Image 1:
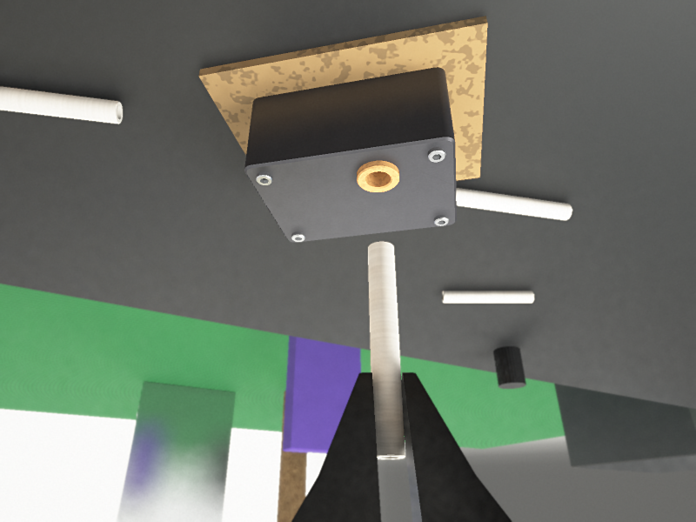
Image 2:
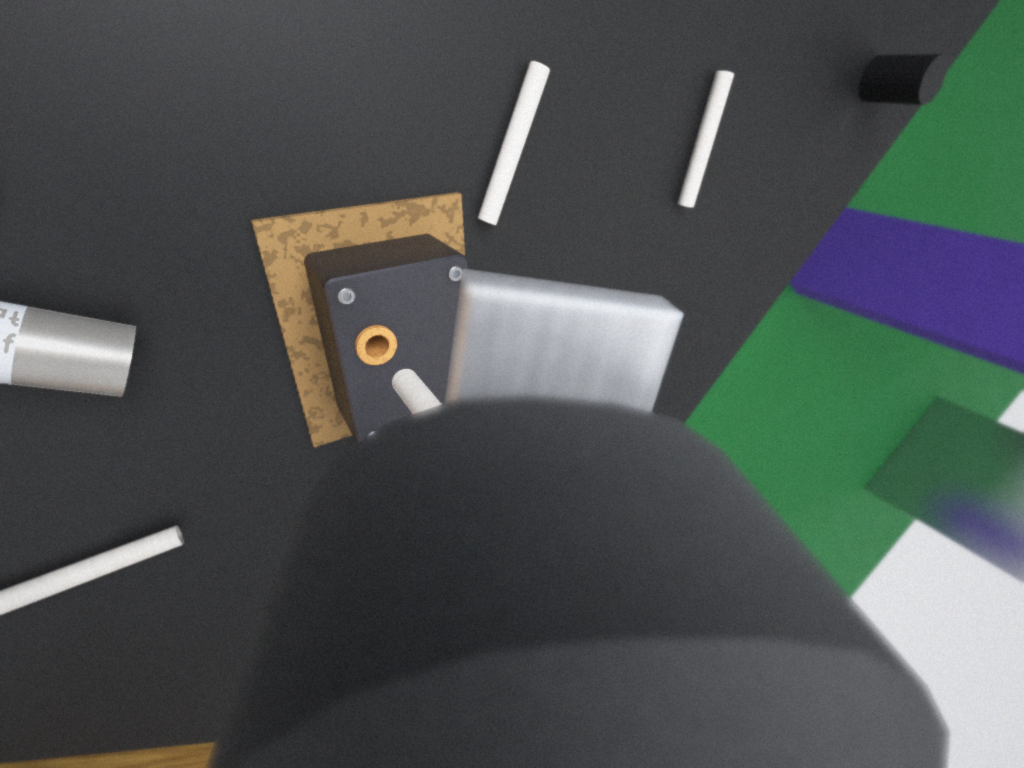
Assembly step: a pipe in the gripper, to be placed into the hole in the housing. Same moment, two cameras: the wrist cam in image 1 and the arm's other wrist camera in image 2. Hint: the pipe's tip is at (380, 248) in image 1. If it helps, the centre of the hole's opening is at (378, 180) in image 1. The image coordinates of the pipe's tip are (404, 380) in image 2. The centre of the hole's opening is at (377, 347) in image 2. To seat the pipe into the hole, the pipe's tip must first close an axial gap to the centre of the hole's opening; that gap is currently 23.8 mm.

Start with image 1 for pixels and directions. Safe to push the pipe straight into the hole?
Yes. It's lined up and straight, so push it straight in.
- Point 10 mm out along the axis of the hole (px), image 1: (379, 207)
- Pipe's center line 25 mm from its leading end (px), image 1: (384, 332)
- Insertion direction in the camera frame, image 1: [0.00, -0.88, 0.47]
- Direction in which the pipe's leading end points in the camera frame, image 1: [0.00, -0.88, 0.47]
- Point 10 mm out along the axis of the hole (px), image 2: (388, 360)
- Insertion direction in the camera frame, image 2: [-0.51, -0.45, 0.74]
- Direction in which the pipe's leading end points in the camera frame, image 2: [-0.51, -0.45, 0.74]
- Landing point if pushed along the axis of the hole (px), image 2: (377, 347)
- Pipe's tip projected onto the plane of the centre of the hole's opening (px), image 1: (378, 180)
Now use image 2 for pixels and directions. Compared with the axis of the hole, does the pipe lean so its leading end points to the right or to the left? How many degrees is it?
0 degrees
